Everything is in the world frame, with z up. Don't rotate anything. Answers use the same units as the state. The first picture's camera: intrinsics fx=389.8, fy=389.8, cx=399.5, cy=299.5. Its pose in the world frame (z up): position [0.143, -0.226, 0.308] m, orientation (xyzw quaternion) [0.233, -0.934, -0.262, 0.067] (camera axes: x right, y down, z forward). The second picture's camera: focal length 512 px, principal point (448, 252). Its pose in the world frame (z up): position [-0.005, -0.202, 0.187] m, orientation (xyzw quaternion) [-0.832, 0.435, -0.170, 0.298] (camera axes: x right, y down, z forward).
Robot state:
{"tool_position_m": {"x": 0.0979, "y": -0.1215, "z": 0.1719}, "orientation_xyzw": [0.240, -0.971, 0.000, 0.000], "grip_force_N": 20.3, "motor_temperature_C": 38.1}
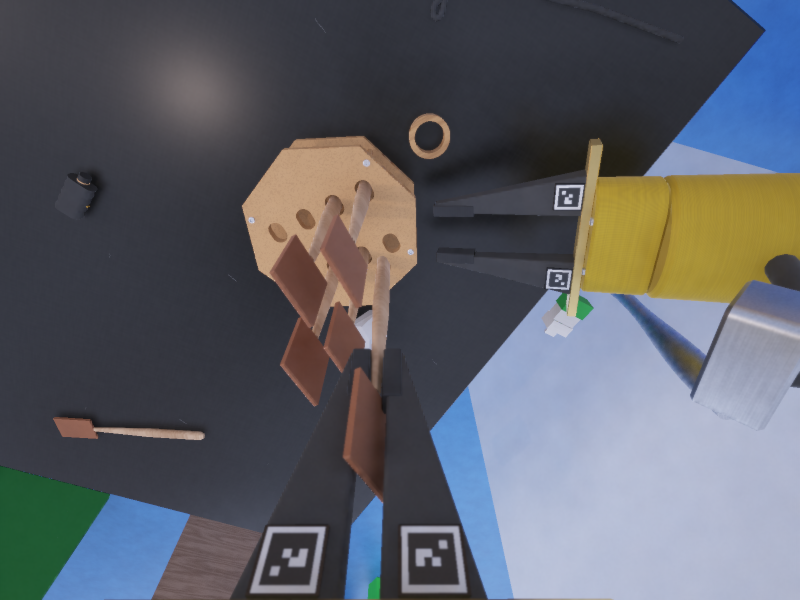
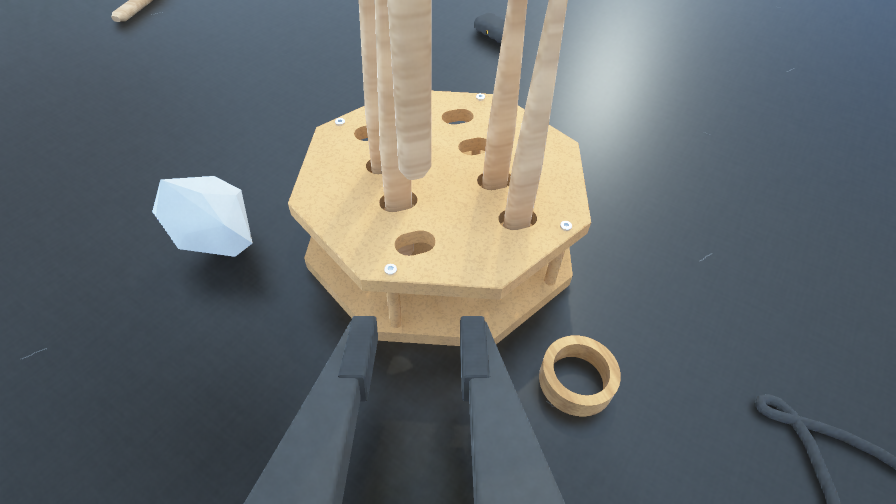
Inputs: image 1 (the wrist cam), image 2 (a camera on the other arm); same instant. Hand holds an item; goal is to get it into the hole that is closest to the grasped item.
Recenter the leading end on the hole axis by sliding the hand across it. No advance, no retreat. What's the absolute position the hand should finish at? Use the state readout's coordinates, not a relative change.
{"x": 0.0938, "y": -0.1235, "z": 0.1719}

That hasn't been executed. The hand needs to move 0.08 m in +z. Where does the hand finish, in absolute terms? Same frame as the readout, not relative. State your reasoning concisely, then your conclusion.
Now at {"x": 0.0979, "y": -0.1215, "z": 0.1719}
Move by {"x": 0.0000, "y": 0.0000, "z": 0.0800}
x: 0.0979 + 0.0000 = 0.0979
y: -0.1215 + 0.0000 = -0.1215
z: 0.1719 + 0.0800 = 0.2519
=> {"x": 0.0979, "y": -0.1215, "z": 0.2519}
